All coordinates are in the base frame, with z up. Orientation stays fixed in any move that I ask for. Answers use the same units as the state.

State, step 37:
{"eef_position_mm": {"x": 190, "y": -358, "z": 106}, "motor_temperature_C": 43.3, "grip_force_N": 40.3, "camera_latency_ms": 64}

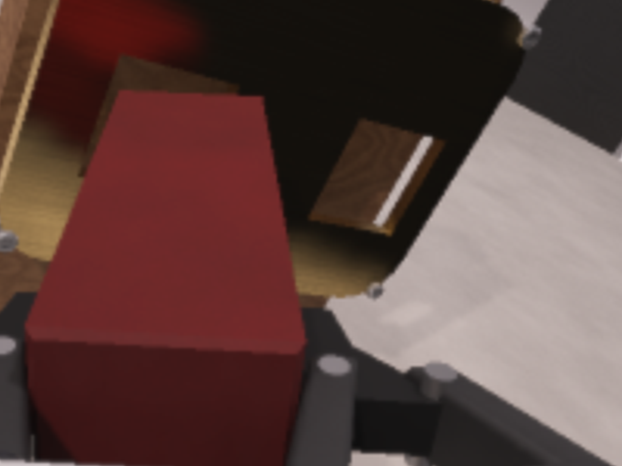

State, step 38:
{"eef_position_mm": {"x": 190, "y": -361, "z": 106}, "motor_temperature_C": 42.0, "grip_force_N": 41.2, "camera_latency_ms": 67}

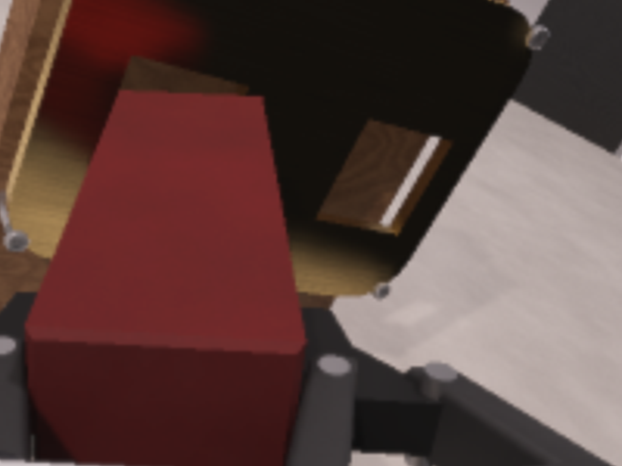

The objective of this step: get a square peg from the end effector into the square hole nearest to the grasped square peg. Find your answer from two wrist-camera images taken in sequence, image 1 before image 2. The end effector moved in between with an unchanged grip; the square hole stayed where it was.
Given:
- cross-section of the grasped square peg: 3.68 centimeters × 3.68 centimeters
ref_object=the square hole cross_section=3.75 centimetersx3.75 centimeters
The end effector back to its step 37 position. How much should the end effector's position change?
{"x": 0, "y": 3, "z": 0}
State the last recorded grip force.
41.2 N
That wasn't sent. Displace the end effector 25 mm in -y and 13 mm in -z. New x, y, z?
{"x": 190, "y": -386, "z": 93}
